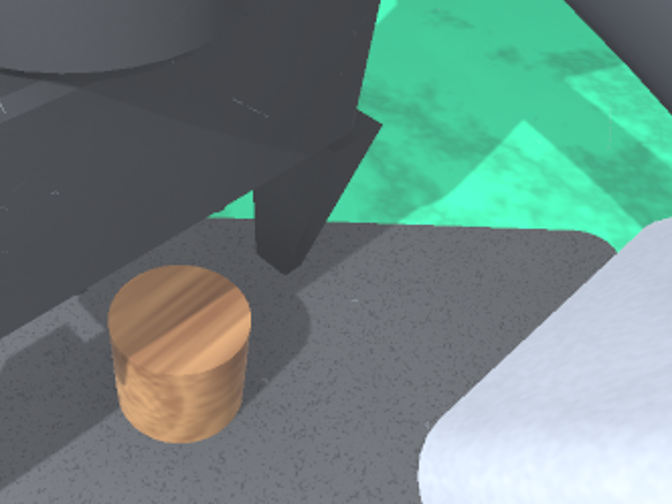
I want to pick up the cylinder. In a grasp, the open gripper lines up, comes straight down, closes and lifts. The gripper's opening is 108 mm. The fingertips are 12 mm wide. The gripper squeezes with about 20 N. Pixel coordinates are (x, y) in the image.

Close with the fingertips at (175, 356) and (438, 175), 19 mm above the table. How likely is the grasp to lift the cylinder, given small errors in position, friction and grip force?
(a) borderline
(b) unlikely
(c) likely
b
